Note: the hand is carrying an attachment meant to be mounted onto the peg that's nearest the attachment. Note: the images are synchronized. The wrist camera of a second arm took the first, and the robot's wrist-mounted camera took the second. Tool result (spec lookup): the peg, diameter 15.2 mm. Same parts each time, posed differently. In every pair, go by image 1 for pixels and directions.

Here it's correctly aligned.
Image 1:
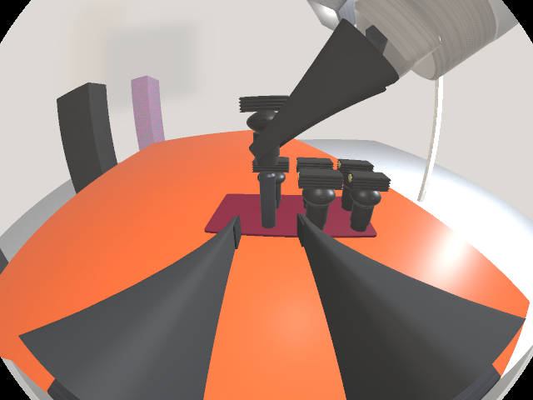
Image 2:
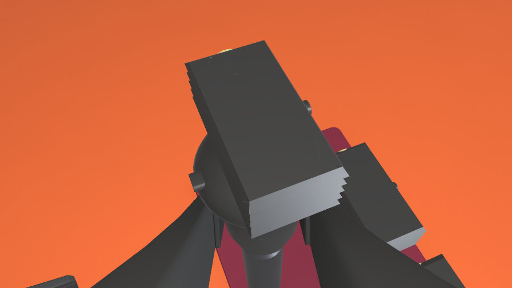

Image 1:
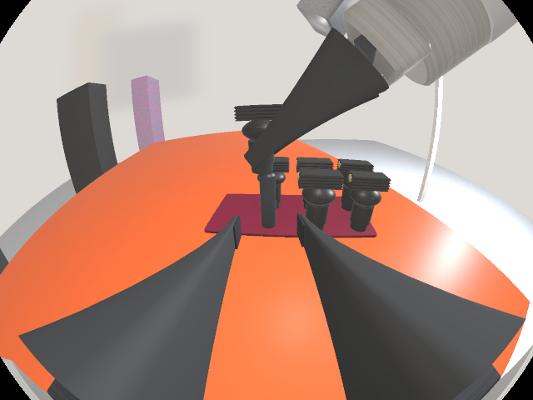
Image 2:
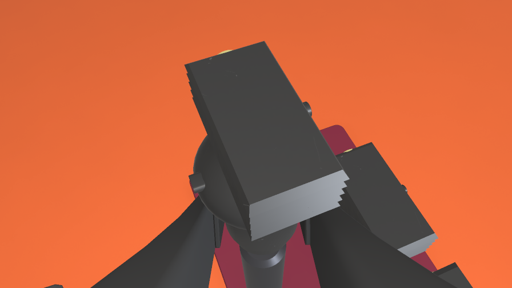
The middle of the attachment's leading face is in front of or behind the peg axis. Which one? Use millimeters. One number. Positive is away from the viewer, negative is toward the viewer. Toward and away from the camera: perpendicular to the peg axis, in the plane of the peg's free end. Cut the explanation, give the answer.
2
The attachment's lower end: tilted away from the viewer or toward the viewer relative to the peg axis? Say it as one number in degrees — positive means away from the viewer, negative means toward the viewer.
0
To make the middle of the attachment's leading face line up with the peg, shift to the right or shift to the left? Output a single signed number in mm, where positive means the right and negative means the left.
5
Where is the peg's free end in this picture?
(267, 172)
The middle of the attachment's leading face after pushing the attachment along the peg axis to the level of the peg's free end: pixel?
(262, 171)
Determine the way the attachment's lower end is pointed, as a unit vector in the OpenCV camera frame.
[0.03, 0.89, 0.46]

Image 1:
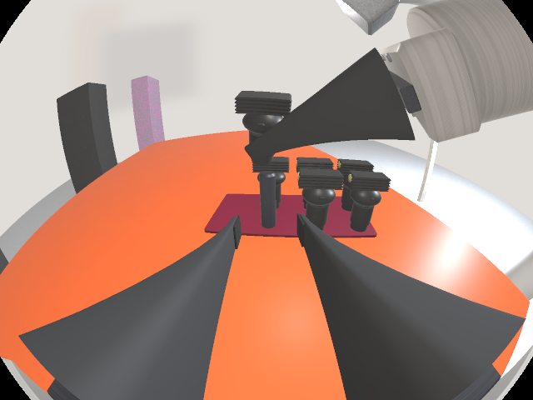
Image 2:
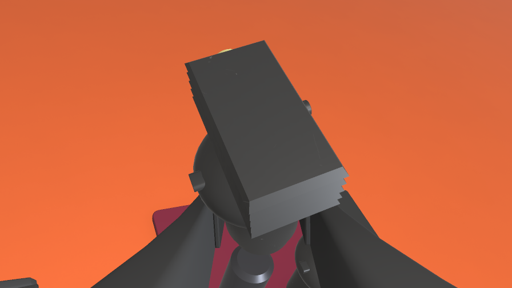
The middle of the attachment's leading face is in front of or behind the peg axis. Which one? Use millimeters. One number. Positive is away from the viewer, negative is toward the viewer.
2
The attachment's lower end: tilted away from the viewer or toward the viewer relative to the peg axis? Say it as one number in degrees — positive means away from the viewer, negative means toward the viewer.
20
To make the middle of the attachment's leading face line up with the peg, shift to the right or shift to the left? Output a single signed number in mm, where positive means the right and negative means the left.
4
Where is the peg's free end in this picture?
(267, 172)
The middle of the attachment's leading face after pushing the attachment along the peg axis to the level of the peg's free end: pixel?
(262, 172)
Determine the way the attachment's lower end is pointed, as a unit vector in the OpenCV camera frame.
[-0.04, 0.68, 0.73]

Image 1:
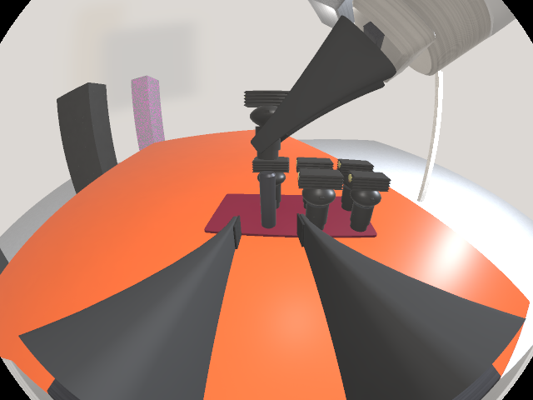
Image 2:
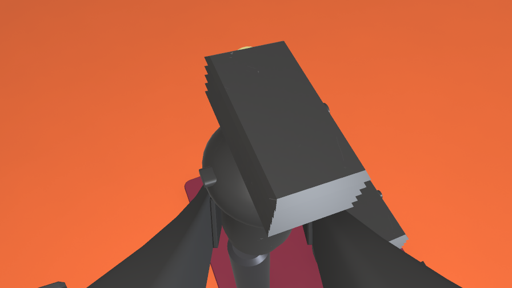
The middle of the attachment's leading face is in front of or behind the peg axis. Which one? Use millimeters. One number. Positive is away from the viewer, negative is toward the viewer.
3
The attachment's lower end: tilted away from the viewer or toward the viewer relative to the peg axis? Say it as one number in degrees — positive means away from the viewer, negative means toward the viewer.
-6
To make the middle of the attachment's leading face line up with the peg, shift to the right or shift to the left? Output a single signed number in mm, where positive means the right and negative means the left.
-1
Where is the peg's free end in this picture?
(267, 172)
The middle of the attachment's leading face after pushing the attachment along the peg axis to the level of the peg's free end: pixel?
(267, 171)
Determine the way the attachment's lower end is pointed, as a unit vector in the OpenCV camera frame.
[-0.02, 0.93, 0.36]

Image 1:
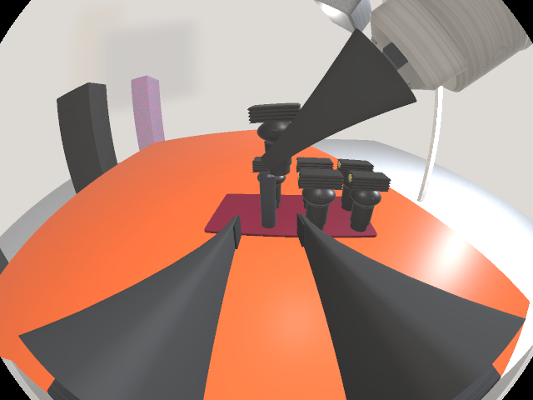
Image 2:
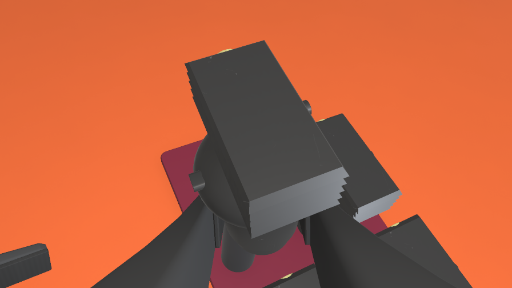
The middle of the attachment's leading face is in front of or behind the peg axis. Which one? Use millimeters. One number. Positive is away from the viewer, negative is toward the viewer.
-1
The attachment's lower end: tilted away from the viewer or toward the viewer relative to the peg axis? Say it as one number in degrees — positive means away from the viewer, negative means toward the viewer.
6
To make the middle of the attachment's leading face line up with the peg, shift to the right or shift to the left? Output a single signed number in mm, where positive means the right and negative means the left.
-11
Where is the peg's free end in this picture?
(267, 172)
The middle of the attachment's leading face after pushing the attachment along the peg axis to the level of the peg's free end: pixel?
(279, 172)
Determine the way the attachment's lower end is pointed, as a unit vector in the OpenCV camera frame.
[0.09, 0.83, 0.55]

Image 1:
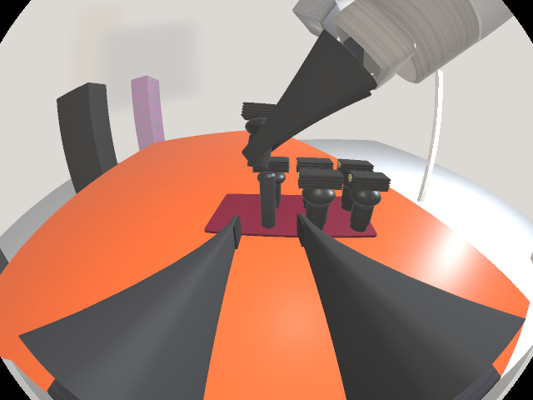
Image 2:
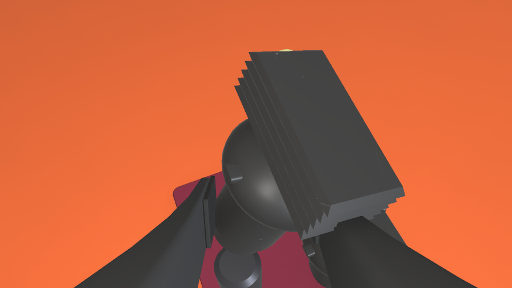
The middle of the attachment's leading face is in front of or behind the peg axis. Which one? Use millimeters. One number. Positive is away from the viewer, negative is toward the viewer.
6
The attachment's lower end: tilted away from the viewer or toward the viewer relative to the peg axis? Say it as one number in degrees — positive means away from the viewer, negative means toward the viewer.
-19
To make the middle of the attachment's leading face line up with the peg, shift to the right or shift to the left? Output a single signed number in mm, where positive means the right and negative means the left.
9
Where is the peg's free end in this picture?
(267, 172)
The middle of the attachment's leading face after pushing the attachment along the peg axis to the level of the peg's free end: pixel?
(257, 170)
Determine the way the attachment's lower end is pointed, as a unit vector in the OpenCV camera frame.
[-0.13, 0.98, 0.15]
